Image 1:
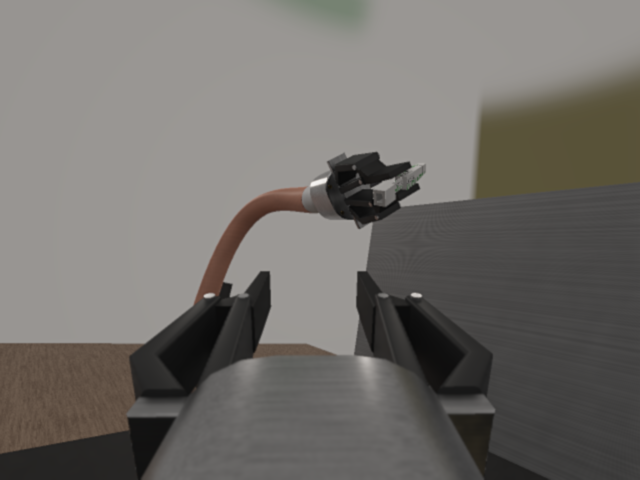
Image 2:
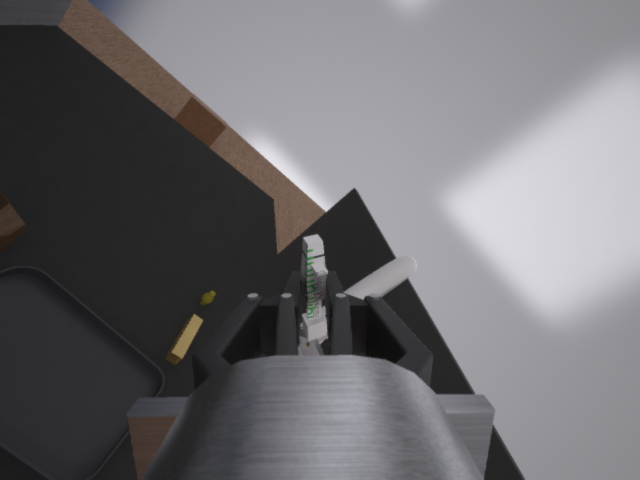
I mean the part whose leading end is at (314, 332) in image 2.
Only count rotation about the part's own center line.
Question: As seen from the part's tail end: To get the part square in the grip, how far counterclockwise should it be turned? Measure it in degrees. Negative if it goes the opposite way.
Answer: -22
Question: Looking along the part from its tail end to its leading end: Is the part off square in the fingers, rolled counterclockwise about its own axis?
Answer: Yes
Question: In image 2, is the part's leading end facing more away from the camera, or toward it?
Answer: Away
